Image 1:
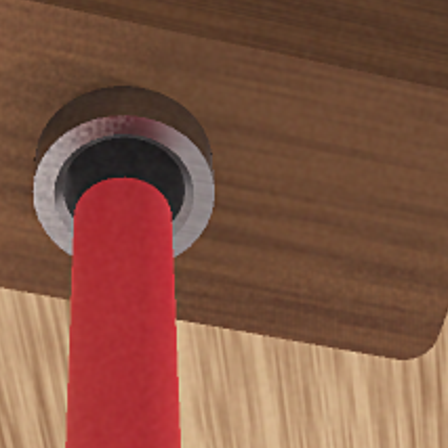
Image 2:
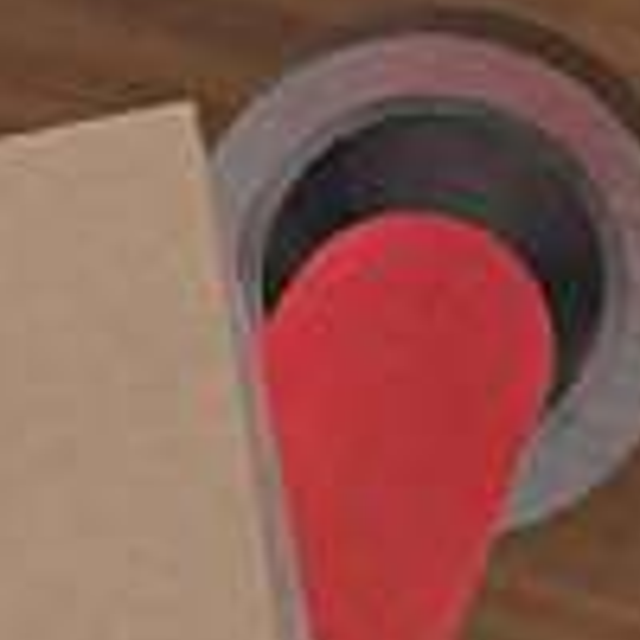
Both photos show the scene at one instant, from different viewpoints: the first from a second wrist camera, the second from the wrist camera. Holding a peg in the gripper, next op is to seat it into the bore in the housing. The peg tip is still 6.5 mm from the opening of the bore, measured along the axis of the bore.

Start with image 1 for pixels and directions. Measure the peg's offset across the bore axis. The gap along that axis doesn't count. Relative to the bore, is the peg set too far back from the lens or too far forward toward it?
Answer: Too far forward toward the lens, 0.9 mm.
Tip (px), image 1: [122, 219]
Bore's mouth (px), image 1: [124, 194]
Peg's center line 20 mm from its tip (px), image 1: [123, 327]
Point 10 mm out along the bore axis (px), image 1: [124, 244]
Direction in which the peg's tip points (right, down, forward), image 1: [-0.08, -0.57, 0.81]
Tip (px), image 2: [415, 349]
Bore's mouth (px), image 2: [430, 289]
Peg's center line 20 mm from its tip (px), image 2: [352, 477]
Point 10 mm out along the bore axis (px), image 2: [402, 345]
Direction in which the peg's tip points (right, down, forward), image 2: [0.08, -0.11, 0.99]
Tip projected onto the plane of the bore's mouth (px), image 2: [433, 312]
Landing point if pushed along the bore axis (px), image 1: [122, 187]
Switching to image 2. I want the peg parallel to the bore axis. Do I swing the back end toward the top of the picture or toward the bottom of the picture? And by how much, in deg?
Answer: 0°
